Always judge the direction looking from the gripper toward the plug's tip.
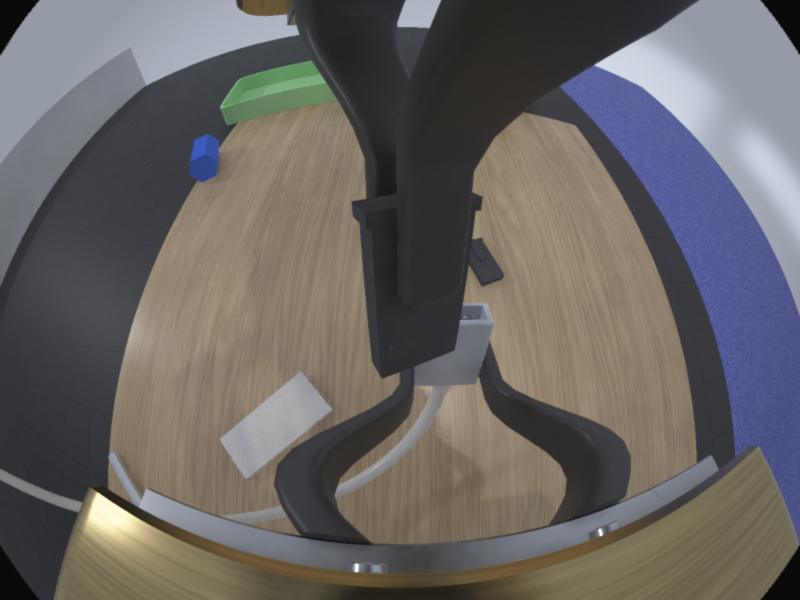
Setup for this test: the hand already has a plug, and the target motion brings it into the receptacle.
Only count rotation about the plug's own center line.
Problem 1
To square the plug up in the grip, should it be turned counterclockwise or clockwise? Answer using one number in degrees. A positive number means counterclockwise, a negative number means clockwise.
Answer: +1

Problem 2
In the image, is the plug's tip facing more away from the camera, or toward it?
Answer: away
